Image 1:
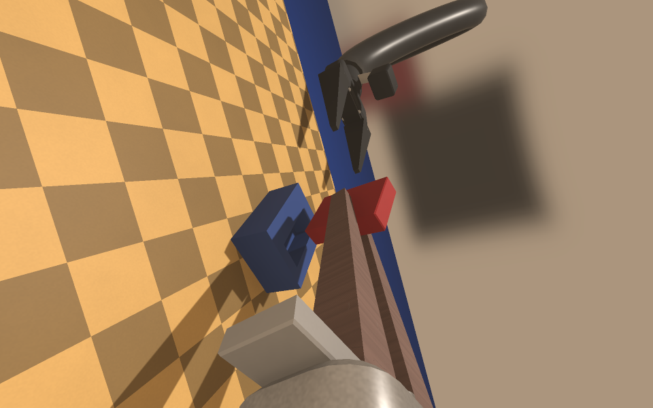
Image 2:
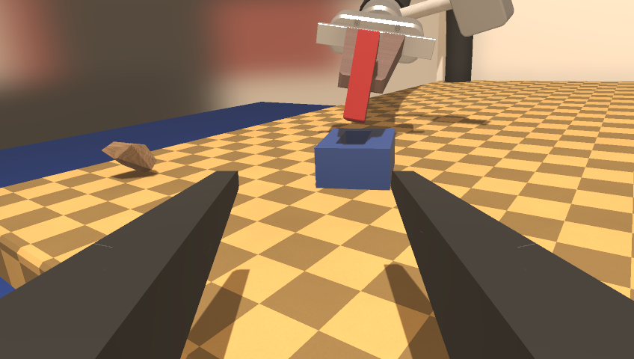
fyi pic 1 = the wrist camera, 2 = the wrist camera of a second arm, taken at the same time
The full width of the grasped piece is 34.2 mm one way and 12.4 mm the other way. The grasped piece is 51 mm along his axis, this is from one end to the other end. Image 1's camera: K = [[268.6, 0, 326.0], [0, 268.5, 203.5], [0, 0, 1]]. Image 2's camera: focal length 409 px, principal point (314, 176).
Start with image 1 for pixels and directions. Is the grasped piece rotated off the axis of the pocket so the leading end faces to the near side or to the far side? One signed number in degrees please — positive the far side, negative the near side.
+16.2
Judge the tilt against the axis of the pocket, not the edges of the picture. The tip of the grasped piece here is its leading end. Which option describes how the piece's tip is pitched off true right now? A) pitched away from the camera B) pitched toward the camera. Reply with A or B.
A
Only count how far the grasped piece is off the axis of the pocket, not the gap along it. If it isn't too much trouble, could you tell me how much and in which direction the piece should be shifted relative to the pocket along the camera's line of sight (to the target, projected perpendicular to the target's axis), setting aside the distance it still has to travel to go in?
9 mm toward the camera
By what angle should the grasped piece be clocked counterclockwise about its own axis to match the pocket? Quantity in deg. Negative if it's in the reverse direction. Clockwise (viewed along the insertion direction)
-4.8
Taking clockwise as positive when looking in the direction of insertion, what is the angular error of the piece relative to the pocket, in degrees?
-4.8°
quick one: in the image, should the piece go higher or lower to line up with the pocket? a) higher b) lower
b
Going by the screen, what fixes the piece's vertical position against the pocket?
Bring it lower
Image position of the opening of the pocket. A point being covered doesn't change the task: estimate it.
(300, 235)
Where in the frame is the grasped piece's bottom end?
(319, 220)
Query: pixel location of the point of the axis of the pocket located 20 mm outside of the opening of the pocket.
(327, 229)
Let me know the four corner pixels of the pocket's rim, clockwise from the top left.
(302, 208), (312, 228), (297, 267), (283, 244)
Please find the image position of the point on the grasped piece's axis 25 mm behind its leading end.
(349, 211)
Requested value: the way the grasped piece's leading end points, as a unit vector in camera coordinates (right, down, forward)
[-0.76, 0.24, 0.60]
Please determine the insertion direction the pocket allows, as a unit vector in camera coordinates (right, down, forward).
[-0.90, 0.23, 0.36]
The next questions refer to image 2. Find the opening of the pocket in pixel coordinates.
(354, 136)
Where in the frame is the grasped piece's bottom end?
(354, 121)
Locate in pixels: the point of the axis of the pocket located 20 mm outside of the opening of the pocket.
(354, 106)
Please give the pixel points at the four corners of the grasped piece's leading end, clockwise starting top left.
(343, 118), (363, 121), (364, 123), (347, 120)
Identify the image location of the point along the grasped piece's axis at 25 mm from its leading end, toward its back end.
(361, 80)
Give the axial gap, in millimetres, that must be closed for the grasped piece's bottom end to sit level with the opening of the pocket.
12 mm
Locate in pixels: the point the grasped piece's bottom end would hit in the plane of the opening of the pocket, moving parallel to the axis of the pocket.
(354, 140)
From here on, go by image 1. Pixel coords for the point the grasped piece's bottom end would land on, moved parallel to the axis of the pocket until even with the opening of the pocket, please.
(303, 223)
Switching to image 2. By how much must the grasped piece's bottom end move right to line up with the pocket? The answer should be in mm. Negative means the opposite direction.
0
